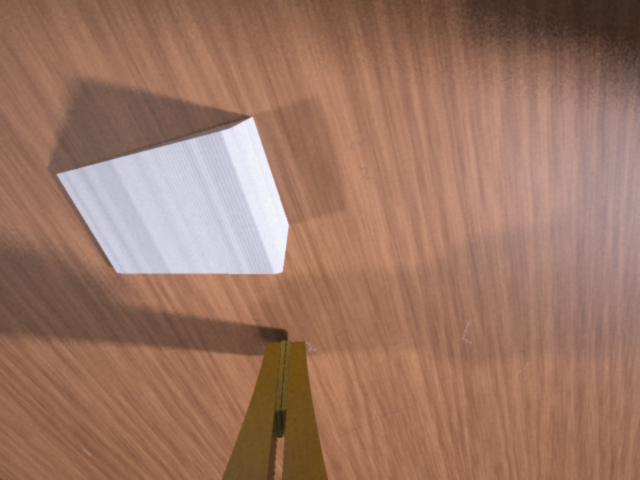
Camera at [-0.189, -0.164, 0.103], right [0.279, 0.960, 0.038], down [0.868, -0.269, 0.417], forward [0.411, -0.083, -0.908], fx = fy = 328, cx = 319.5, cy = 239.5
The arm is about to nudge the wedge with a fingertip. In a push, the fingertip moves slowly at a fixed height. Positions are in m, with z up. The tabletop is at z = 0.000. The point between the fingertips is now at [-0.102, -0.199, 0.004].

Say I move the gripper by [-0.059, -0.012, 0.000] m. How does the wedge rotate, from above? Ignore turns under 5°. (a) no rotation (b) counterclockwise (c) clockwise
c

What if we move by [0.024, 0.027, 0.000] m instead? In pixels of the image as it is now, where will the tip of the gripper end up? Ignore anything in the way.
[368, 378]

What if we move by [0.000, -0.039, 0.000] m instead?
[195, 375]
